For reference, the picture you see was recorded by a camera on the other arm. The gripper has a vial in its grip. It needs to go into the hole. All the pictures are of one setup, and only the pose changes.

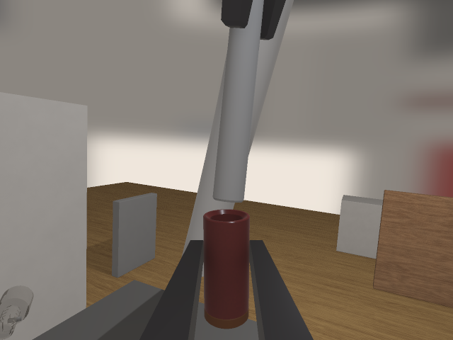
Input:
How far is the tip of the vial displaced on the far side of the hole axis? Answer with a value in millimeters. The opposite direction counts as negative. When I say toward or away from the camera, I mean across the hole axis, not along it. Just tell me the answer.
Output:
2.4
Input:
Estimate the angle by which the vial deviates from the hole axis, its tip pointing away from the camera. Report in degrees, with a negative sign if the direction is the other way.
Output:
-7
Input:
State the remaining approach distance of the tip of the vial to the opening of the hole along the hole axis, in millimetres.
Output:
6.4 mm

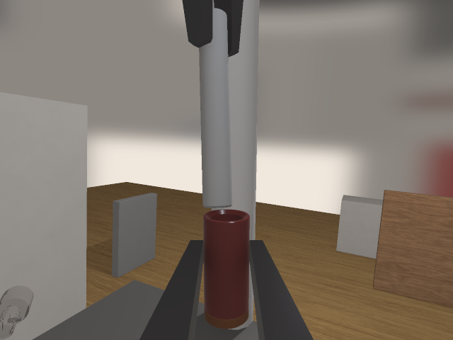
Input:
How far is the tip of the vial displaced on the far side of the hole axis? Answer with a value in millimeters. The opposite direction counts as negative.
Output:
9.8
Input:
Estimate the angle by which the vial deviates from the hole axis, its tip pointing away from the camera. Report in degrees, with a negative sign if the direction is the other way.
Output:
-9
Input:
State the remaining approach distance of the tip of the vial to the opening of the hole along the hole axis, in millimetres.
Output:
1.5 mm

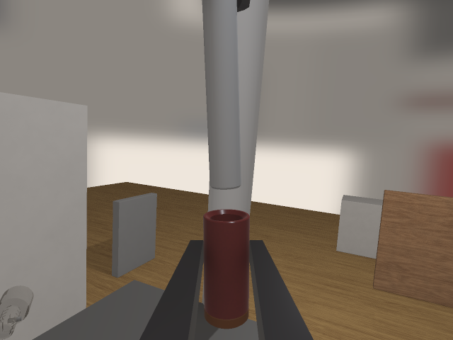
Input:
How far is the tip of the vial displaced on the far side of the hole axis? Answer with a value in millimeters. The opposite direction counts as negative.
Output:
3.2
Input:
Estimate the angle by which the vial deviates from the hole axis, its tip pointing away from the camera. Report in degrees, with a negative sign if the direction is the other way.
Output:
2
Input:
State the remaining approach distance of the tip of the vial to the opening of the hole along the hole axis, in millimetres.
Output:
13.0 mm

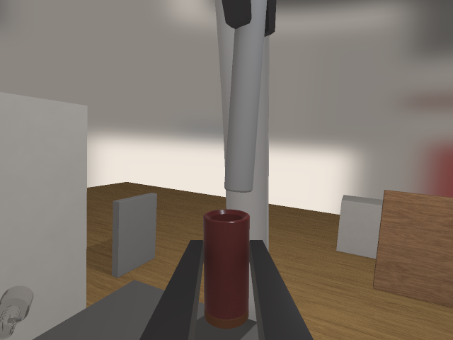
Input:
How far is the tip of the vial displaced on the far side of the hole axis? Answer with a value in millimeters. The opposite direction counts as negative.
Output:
15.9
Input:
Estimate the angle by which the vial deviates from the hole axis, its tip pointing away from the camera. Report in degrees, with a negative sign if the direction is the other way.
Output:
-2
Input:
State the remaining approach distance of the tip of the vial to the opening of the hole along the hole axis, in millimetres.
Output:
8.7 mm

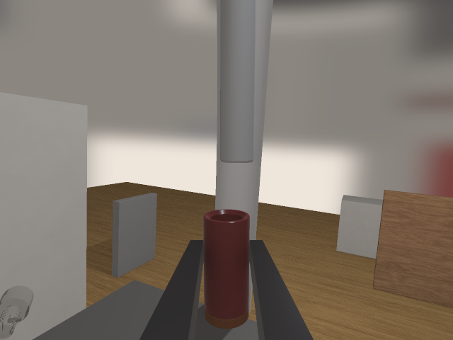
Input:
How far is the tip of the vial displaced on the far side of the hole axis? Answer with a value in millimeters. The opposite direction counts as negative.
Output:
-3.4
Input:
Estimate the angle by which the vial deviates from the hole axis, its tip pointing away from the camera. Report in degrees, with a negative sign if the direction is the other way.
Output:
-1
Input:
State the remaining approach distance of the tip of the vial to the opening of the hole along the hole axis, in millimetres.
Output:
25.4 mm

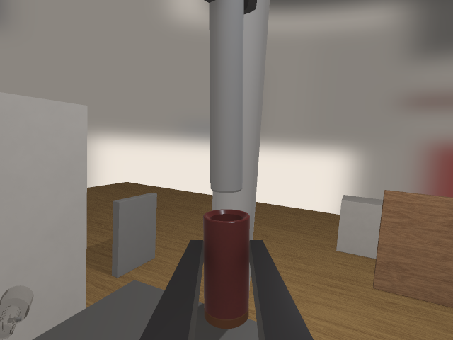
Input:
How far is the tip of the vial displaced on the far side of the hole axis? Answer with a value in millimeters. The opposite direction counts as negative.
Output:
0.0
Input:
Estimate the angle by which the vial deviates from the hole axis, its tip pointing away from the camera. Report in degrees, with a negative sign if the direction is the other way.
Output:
0
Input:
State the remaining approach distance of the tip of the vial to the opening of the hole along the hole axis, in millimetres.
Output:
11.9 mm

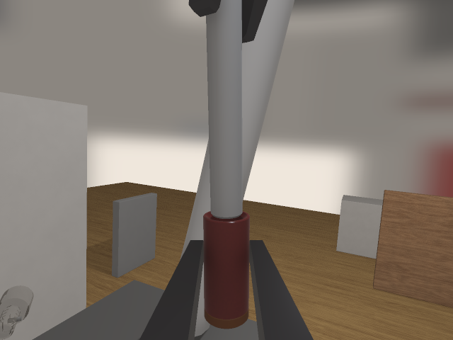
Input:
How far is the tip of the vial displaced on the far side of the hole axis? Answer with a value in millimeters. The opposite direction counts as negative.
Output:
-0.1
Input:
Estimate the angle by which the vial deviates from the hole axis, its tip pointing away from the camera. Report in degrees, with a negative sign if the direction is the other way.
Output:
3
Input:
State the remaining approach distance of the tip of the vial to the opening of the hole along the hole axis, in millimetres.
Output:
0.5 mm
